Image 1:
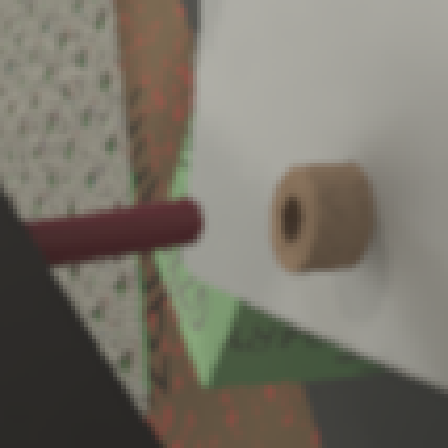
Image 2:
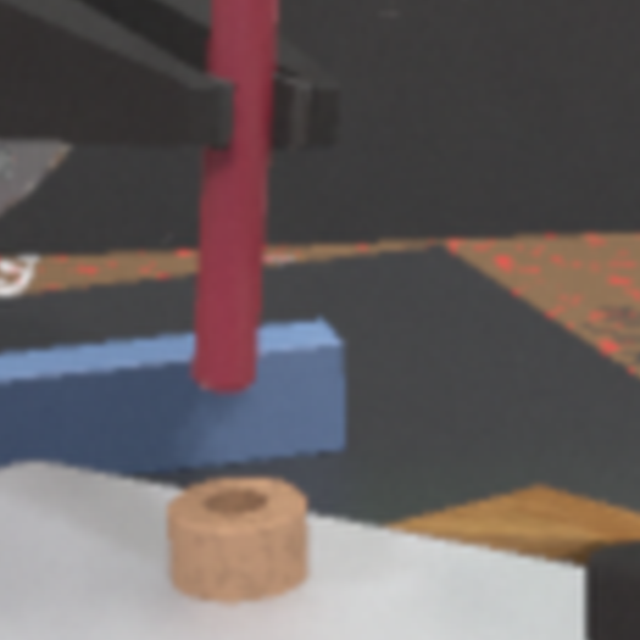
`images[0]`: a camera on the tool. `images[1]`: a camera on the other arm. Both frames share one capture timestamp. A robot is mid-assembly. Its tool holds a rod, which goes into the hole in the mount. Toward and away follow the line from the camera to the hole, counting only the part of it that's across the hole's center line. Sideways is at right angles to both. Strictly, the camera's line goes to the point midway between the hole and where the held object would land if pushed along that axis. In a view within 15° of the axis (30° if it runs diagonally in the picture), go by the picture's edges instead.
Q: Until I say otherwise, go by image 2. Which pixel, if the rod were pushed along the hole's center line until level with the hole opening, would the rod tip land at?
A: (230, 503)
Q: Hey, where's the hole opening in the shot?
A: (236, 501)
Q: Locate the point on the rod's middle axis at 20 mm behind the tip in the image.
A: (235, 170)
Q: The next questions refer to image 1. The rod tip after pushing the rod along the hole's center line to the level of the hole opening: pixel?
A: (292, 215)
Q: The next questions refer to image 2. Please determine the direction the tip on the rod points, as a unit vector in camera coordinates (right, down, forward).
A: [-0.07, 0.99, 0.14]
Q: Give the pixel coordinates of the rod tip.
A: (223, 387)
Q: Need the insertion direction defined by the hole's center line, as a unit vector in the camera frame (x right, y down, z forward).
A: [0.03, 0.96, 0.28]
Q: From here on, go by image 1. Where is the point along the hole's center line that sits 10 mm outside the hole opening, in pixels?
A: (209, 222)
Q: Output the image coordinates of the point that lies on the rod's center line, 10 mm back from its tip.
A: (111, 234)
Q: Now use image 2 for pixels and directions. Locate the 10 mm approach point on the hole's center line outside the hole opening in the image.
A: (230, 400)
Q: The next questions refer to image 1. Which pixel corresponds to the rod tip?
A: (198, 218)
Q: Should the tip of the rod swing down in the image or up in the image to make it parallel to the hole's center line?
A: Down
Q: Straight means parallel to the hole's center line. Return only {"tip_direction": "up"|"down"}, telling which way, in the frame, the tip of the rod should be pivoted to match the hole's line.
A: {"tip_direction": "down"}
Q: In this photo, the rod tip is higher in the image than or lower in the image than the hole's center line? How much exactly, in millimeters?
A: 0.5 mm higher
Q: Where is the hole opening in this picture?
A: (291, 219)
